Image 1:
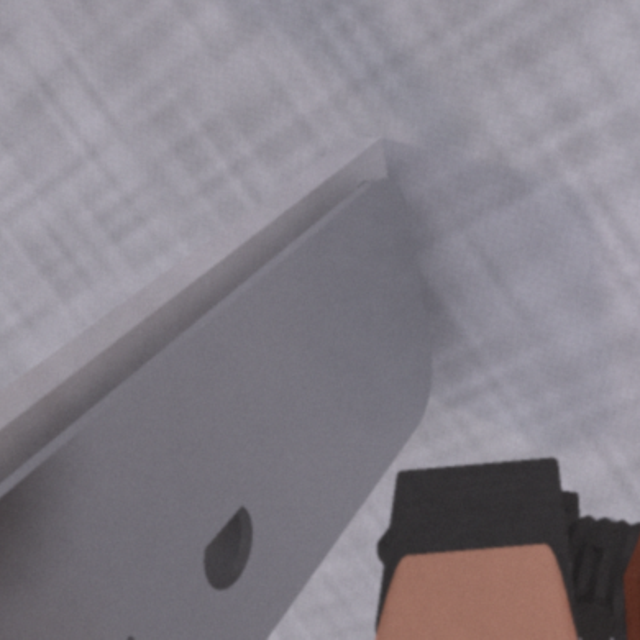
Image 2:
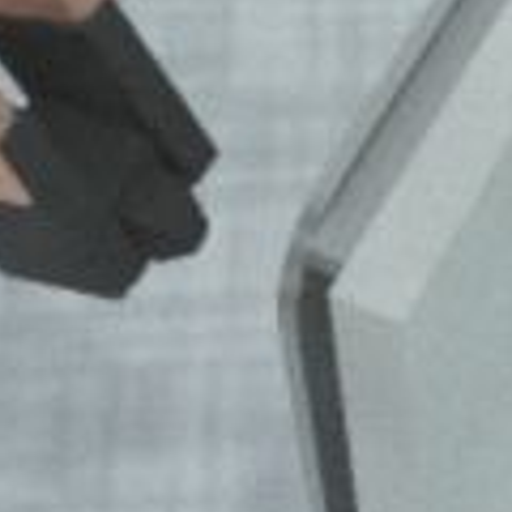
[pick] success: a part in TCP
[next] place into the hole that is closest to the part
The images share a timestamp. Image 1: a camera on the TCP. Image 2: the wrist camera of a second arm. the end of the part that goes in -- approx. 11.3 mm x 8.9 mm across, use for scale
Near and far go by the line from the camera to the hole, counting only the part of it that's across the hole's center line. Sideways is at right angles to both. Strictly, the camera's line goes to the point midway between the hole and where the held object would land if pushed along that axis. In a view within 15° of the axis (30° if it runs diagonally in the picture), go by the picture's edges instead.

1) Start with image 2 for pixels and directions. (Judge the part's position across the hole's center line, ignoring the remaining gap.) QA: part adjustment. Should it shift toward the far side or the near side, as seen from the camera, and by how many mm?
Far side, 7 mm
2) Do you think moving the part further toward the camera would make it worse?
Yes
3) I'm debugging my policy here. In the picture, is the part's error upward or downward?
Downward
